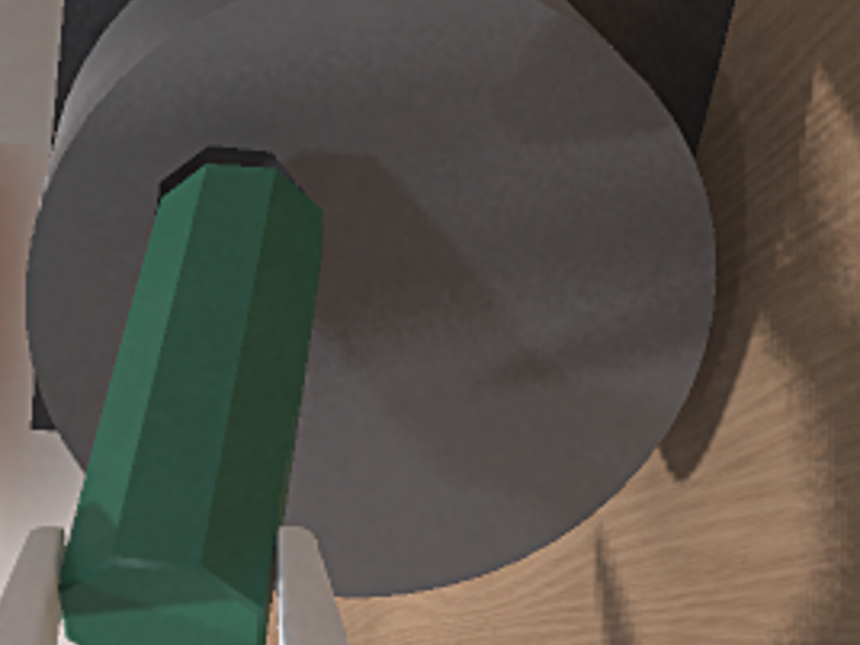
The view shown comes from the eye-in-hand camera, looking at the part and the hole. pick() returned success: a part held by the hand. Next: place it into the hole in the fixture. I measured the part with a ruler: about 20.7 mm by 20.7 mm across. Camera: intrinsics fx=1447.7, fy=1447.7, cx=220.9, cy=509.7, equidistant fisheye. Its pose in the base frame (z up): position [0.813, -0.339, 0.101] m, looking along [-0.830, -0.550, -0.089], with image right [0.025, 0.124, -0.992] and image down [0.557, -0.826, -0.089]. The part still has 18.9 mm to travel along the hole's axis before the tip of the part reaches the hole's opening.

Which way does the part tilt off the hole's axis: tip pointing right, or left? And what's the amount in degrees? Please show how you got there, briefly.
Tip at (242, 227)
50 mm back along its center line: (180, 528)
If it were straight, that would be at (261, 423)
The difference has a component of 92.6 px left
At about 9.82 px/mm, that's 92.6 / 9.82 = 9.4 mm
Its back end leans asin(9.4 / 50) = 11° that way, so its tip points right
Answer: right, 11°
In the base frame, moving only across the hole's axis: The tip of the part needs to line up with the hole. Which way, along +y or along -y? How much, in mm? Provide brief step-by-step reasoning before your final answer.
Move right ≈ -1.5 mm, along [0.00, 0.21, -0.98]
Move farther from the camera ≈ 6.4 mm, along [0.00, -0.98, -0.21]
y: -1.5 × 0.21 + 6.4 × -0.98 = -6.6 mm
Answer: -y, 6.6 mm
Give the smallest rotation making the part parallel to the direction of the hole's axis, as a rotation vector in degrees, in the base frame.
[0, 7, 18]
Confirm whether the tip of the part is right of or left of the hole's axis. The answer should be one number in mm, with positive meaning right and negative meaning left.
1.5
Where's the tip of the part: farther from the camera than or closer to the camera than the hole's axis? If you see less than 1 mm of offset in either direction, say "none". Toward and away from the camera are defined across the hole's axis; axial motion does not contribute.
closer
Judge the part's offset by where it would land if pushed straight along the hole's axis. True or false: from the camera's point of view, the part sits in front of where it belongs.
True
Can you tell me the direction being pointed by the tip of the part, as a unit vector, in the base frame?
[-0.94, 0.31, -0.13]
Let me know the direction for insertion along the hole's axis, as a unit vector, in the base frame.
[-1.00, 0.00, 0.00]
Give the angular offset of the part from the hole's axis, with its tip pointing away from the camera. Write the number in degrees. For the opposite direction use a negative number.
-16
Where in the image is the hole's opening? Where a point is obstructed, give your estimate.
(230, 218)
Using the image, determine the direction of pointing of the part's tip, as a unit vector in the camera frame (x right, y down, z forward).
[0.14, -0.77, 0.63]
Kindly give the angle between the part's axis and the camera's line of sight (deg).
40°
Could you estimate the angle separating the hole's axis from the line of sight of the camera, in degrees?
22°
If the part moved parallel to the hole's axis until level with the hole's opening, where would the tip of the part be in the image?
(237, 176)
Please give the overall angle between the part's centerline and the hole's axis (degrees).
19°
